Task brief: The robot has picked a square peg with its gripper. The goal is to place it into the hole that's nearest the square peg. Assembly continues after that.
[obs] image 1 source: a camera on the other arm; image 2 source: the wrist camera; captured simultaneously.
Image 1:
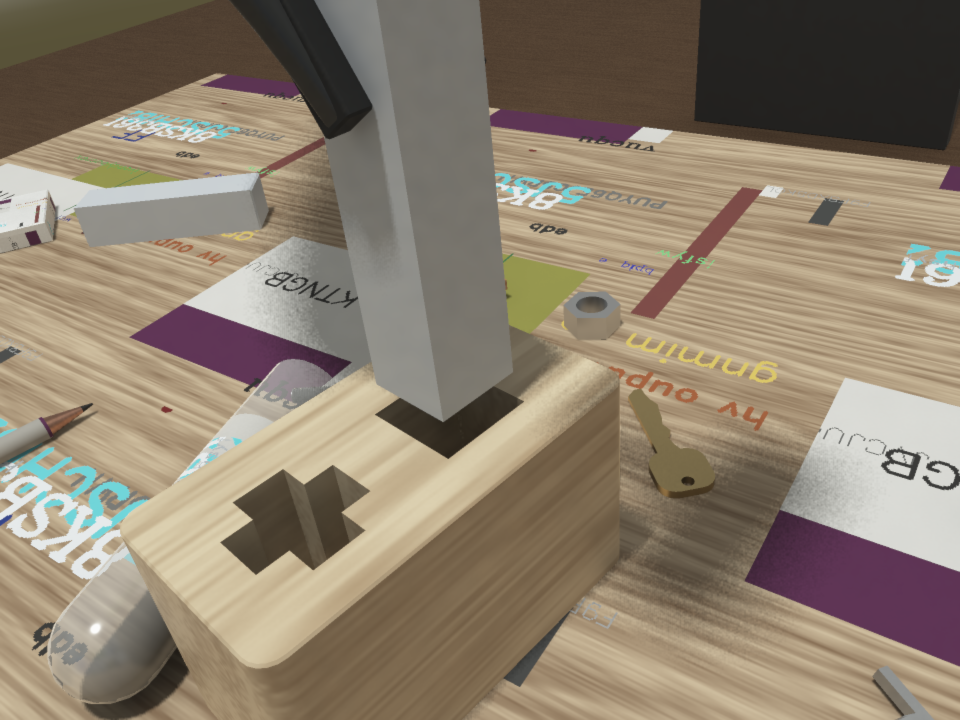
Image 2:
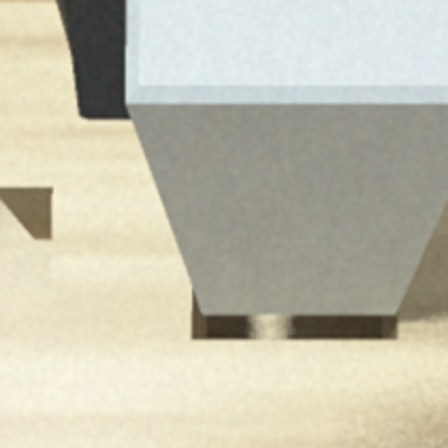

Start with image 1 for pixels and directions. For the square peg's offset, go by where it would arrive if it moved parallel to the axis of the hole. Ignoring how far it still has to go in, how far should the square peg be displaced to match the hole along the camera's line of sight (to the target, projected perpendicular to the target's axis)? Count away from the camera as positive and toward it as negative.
-1 mm
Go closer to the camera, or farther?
Closer.
